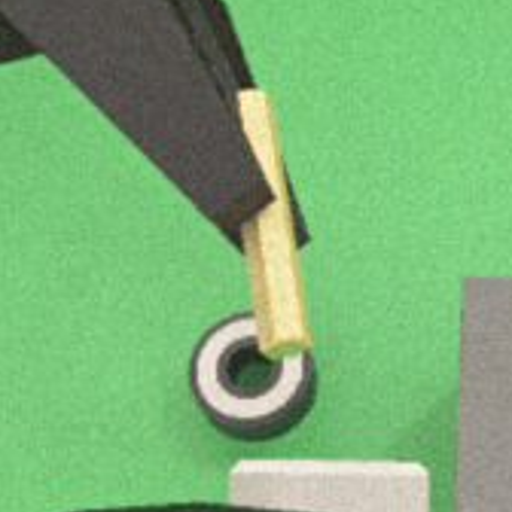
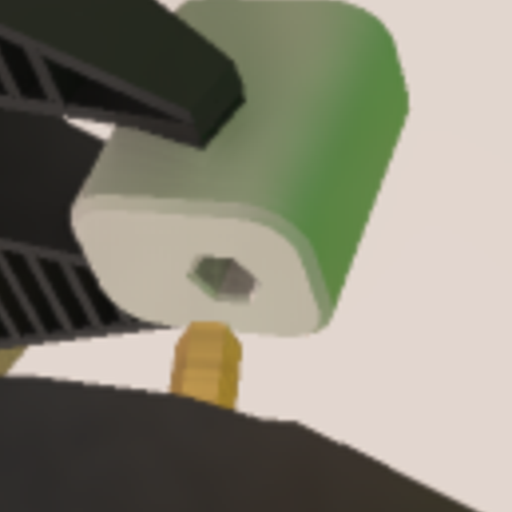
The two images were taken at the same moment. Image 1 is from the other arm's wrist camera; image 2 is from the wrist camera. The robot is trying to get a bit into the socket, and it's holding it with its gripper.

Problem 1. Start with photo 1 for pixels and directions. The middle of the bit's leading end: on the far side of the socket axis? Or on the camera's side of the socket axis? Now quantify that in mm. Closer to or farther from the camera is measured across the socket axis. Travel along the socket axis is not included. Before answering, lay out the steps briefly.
Photo 1: tip at (286, 350), socket at (340, 461)
Photo 2: tip at (209, 341), socket at (223, 280)
Let g be the gap along the axis, d the offset away from photo 1's camera, and s the offset to the right in photo 1
s ≈ -6.2 mm
In photo 1 it looks 12.5 mm out along the axis: 1.0 g + 0.01 d = 12.5
In photo 2 it looks 1.0 mm across the axis (right is positive): 0.82 d + 0.57 s = 1.0
Solving: g = 12.4 mm, d = 5.5 mm
Answer: far side, 5.5 mm

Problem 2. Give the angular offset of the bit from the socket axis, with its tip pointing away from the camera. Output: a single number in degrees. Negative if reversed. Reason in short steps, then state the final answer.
If it were straight, the bit would be seen about 95° from end-on
It's seen about 113° from end-on
Its rear end leans 113 - 95 = 18° away from the camera, so its tip points towards the camera
Answer: -18

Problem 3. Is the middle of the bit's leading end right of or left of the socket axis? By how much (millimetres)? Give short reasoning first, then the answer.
Tip at (286, 350), socket at (340, 461)
Gap along the axis ≈ 12.4 mm
Pushed straight in, it lands at (284, 460)
Its miss has a component of 56.7 px left
Scale that way ≈ 9.08 px/mm
Offset = 56.7 / 9.08 = 6.2 mm
Answer: left, 6.2 mm

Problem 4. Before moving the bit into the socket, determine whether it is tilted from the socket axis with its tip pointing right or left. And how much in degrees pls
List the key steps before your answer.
Tip at (286, 350)
30 mm back along its center line: (252, 129)
If it were straight, that would be at (293, 93)
The difference has a component of 43.3 px left
At about 8.5 px/mm, that's 43.3 / 8.5 = 5.1 mm
Its rear end leans asin(5.1 / 30) = 10° that way, so its tip points right
Answer: right, 10°

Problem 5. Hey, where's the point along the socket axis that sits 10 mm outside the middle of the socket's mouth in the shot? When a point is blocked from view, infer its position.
(342, 369)

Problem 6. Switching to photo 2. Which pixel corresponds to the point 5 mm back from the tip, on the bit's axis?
(205, 377)

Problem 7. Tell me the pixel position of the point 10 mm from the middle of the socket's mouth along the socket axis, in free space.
(190, 360)

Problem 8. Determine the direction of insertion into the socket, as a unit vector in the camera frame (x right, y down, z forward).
[0.31, -0.84, 0.45]

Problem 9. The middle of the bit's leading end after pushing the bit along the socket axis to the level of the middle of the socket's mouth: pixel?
(252, 239)
